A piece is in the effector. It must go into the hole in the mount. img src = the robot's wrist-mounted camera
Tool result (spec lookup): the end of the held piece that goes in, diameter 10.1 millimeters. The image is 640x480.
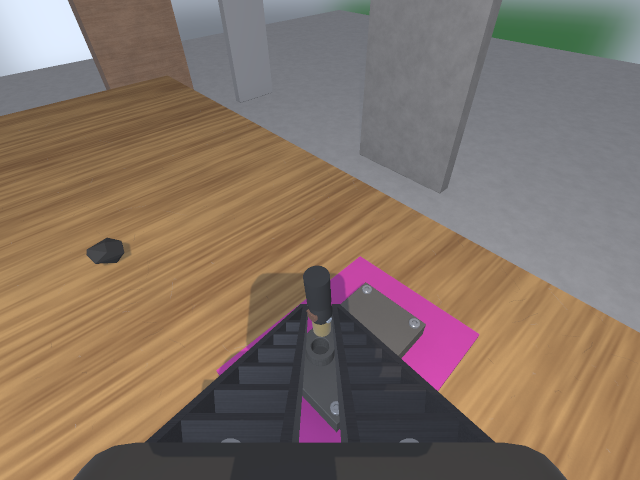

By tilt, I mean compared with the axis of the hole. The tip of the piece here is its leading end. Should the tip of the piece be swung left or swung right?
It should be swung left.

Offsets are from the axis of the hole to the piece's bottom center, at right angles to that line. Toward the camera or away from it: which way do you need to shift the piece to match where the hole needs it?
Toward

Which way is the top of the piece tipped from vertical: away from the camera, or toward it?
toward

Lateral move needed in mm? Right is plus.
-1.3 mm

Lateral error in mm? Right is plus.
1.3 mm
